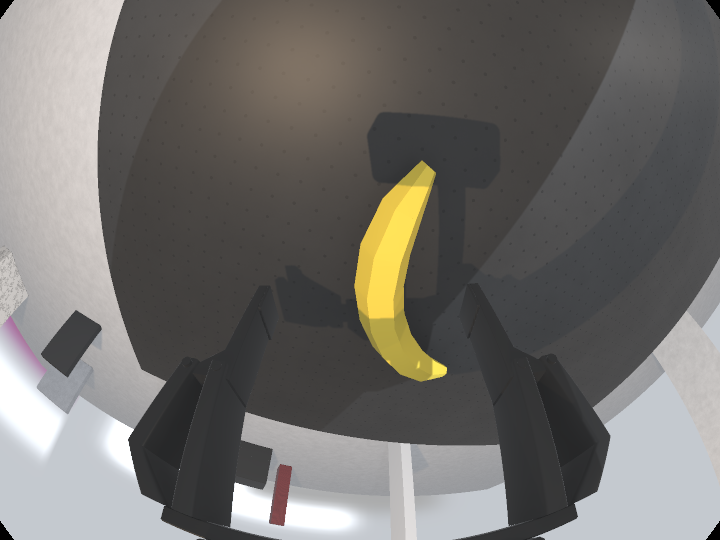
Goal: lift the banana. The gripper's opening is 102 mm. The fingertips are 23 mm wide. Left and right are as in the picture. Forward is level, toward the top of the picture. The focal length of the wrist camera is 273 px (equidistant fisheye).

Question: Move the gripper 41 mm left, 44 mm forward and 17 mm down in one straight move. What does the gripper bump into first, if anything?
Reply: The banana
